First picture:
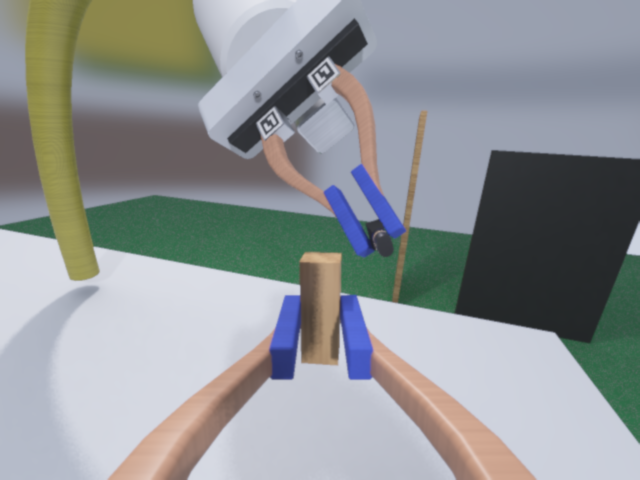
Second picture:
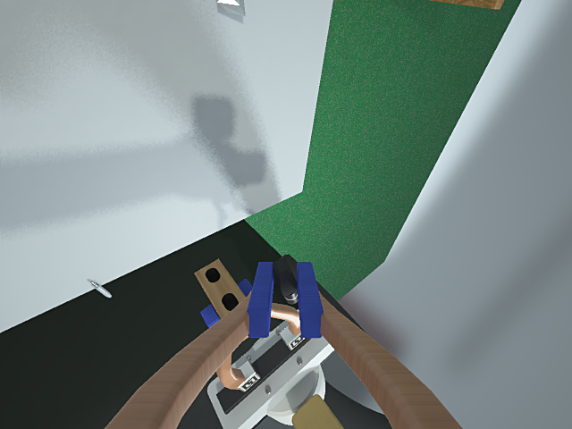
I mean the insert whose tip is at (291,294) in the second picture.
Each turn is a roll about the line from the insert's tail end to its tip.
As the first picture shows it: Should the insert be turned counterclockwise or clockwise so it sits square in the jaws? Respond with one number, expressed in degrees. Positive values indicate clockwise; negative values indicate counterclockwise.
-20

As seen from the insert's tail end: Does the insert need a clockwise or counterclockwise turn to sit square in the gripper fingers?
Clockwise

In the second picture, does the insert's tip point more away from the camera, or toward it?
Away

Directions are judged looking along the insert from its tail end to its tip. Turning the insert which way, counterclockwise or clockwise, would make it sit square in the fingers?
Clockwise

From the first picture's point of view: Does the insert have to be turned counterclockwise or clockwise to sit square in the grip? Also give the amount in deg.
20° counterclockwise
